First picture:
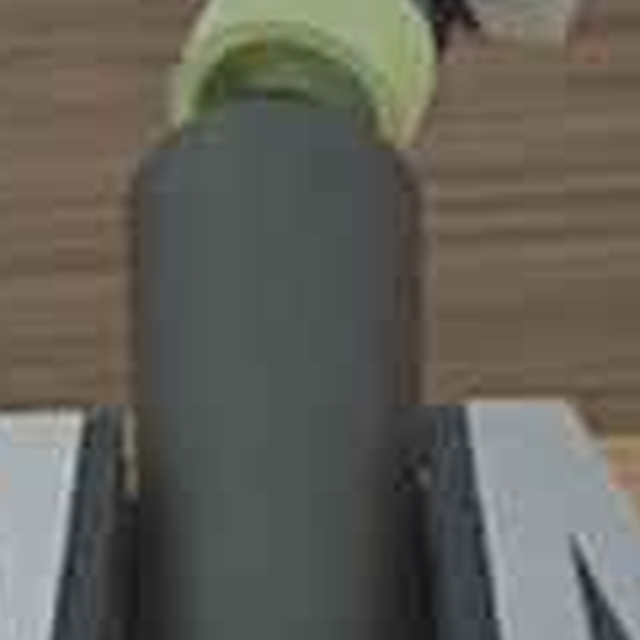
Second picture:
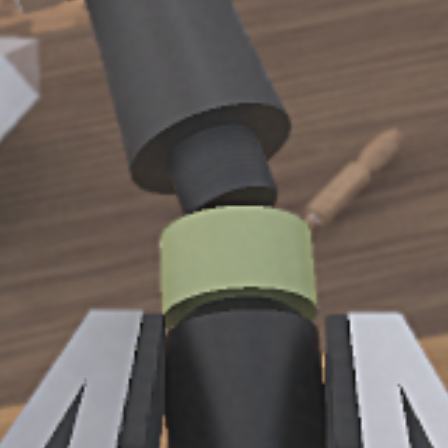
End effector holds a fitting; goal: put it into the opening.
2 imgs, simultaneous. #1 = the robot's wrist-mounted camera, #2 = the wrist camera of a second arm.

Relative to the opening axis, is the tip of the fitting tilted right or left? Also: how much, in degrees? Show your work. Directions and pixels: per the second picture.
Tip at [233, 210]
20 mm back along its center line: [165, 24]
If it were straight, that would be at [222, 16]
The difference has a component of 57.3 px left
At about 10.89 px/mm, that's 57.3 / 10.89 = 5.3 mm
Its back end leans asin(5.3 / 20) = 15° that way, so its tip points right
Final answer: right, 15°

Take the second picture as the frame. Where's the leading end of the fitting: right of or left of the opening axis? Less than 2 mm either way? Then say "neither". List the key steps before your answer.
Tip at [233, 210], opening at [235, 238]
Gap along the axis ≈ 2.7 mm
Pushed straight in, it lands at [235, 238]
Its miss has a component of 0.0 px right
Scale that way ≈ 11.88 px/mm
Offset = 0.0 / 11.88 = 0.0 mm
Final answer: neither

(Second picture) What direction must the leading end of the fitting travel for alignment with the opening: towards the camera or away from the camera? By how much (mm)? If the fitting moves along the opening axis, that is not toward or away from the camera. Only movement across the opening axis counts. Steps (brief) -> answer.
The second picture: tip at [233, 210], opening at [235, 238]
The first picture: tip at [273, 153], opening at [286, 123]
Let g be the gap along the axis, d the offset away from the second picture's camera, and s the offset to the right in the second picture
s ≈ 0.0 mm
In the second picture it looks 2.4 mm out along the axis: 0.91 g - 0.42 d = 2.4
In the first picture it looks 1.7 mm out along the axis: 0.62 g + 0.73 d + 0.3 s = 1.7
Solving: g = 2.7 mm, d = 0.1 mm
Final answer: towards, 0.1 mm

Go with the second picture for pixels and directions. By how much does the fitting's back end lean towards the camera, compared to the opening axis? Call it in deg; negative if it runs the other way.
+1
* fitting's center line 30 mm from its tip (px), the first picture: [279, 567]
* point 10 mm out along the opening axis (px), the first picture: [234, 239]
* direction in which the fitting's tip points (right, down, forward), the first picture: [-0.01, -0.58, 0.81]
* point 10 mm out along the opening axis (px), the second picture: [229, 135]
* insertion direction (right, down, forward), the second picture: [0.07, 0.88, -0.47]
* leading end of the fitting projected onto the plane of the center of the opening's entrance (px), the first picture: [286, 123]
